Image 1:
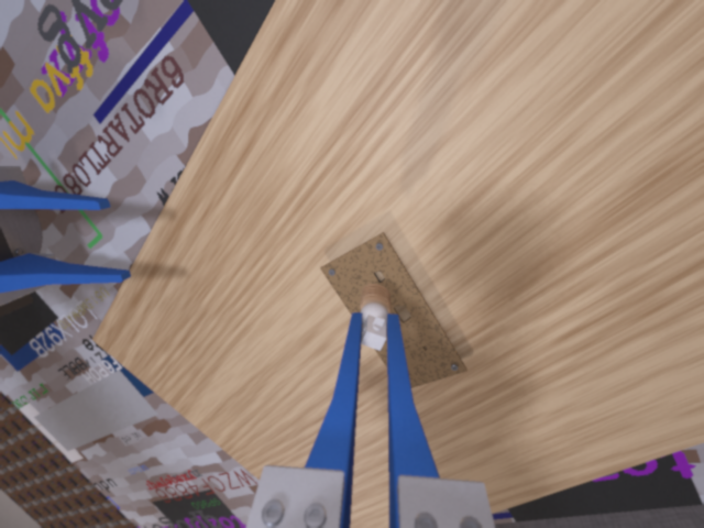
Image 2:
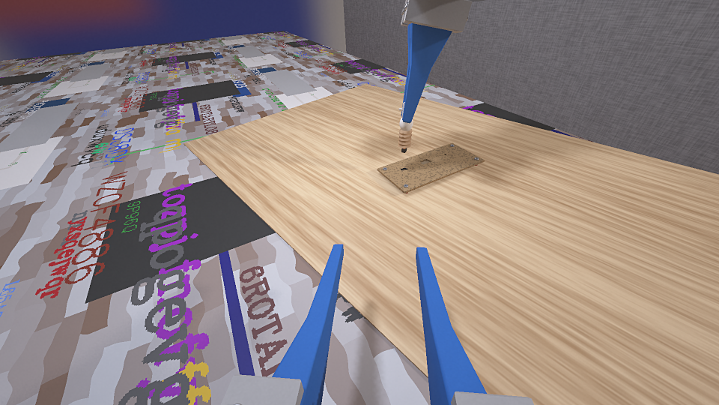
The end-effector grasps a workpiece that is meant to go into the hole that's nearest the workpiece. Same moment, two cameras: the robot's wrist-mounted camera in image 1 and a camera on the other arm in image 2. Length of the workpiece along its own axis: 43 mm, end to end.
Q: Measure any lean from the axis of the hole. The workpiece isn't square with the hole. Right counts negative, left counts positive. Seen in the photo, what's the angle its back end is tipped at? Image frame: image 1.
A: -8°
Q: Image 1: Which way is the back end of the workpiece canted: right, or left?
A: It's canted right.
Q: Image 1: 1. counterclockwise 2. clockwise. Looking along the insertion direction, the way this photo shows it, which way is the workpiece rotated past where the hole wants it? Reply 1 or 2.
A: 1
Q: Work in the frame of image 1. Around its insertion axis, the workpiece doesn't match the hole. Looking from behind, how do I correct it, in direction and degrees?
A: Clockwise by 37°
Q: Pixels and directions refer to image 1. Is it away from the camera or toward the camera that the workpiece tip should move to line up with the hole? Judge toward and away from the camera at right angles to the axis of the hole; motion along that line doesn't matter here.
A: away
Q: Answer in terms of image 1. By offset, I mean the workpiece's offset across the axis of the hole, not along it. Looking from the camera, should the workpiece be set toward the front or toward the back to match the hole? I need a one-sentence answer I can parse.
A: It should be set toward the back.
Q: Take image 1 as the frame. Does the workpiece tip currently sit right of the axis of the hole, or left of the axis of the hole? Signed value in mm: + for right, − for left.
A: 1
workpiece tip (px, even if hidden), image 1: [376, 288]
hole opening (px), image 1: [379, 276]
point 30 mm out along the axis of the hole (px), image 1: [369, 301]
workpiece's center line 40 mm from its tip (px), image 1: [373, 336]
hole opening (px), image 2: [403, 169]
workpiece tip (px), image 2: [403, 151]
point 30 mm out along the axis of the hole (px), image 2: [406, 140]
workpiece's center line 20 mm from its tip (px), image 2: [405, 129]
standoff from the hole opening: 18 mm
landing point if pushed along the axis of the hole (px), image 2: [402, 168]
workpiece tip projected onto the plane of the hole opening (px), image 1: [381, 274]
